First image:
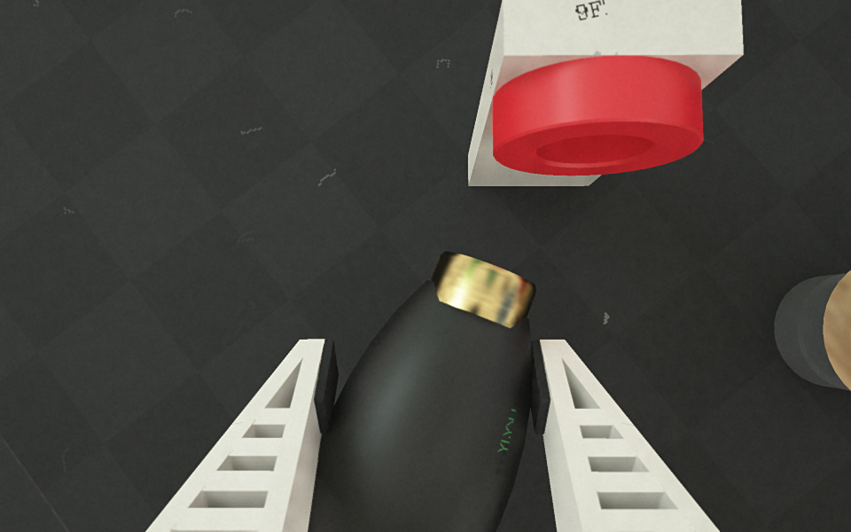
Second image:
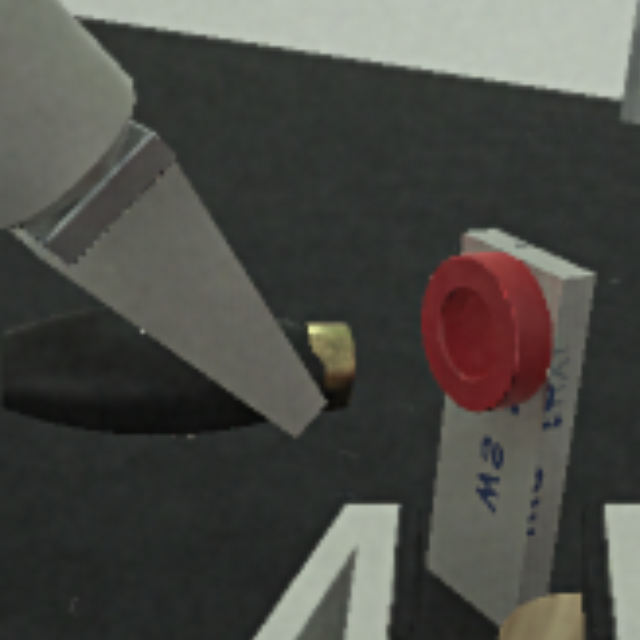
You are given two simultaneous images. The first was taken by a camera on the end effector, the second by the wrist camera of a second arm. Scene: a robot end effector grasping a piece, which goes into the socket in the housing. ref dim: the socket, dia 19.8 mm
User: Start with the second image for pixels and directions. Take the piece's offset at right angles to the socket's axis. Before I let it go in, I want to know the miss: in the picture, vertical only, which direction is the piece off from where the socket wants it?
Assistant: Down
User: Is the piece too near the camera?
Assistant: No
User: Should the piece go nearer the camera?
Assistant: Yes
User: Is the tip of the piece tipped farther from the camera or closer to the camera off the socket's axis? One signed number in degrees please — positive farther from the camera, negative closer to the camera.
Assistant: -19.3
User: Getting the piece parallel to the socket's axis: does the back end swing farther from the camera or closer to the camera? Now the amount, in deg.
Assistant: 19.3 deg closer
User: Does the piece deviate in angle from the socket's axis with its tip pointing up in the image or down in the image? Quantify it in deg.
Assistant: 8.7 deg down
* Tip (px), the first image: [489, 269]
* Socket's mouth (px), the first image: [593, 152]
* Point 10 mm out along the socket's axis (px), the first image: [594, 209]
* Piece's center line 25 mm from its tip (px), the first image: [442, 393]
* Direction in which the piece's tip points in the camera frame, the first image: [0.36, -0.93, 0.07]
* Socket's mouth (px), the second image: [466, 334]
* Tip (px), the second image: [345, 366]
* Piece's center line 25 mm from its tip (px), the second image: [232, 367]
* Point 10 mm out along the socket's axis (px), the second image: [429, 340]
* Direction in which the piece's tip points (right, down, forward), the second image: [0.95, 0.00, 0.30]
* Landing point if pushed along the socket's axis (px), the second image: [417, 354]
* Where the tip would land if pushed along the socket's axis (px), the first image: [488, 168]
